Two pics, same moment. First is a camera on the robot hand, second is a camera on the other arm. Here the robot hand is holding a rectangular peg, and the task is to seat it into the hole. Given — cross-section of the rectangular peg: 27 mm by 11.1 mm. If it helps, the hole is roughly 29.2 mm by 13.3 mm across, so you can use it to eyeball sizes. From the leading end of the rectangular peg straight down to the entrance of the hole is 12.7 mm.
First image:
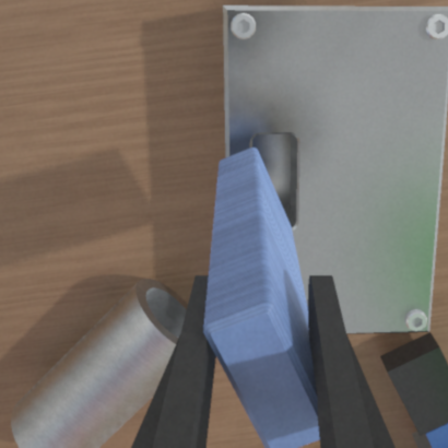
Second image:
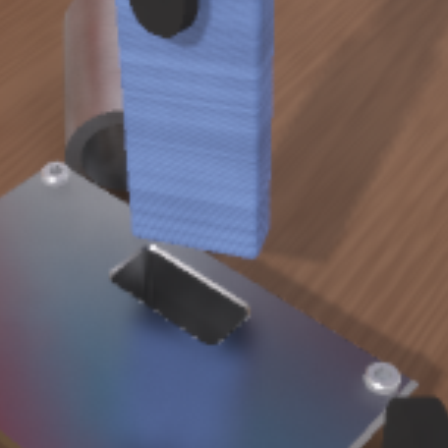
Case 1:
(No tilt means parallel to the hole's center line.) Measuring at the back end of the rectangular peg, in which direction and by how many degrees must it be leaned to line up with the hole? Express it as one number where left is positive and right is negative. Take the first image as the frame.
-1.6°
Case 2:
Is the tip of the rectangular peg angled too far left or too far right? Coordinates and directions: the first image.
Too far right
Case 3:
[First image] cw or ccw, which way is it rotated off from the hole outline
ccw
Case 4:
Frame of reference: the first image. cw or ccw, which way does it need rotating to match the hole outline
cw
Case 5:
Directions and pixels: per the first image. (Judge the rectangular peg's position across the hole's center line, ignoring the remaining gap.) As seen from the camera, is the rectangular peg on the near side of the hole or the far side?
near
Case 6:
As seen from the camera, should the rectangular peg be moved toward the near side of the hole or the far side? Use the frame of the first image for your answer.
far
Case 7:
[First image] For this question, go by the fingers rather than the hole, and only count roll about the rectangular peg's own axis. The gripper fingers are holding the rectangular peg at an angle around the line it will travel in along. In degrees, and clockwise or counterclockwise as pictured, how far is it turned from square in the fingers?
22.4 degrees, counterclockwise
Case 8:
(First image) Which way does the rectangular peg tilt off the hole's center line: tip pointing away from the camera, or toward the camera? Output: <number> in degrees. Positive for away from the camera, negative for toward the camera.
-5.1
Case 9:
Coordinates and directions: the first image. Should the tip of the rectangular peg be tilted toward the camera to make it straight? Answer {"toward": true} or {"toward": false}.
{"toward": false}
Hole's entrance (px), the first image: (274, 183)
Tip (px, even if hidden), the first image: (255, 195)
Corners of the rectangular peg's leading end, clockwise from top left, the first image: (222, 162), (253, 149), (287, 227), (258, 238)
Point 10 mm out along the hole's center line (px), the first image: (277, 192)
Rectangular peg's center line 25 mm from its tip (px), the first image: (259, 235)
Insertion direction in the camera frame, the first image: [-0.07, -0.25, 0.97]
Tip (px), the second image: (200, 234)
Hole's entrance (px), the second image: (178, 293)
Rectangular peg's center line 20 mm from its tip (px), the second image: (198, 156)
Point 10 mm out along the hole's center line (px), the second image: (180, 259)
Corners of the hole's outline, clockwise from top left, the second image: (107, 276), (148, 244), (252, 310), (212, 345)
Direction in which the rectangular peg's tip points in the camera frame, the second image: [0.04, 0.79, 0.61]
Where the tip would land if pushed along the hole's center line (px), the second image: (197, 277)
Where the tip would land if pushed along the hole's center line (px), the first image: (254, 183)
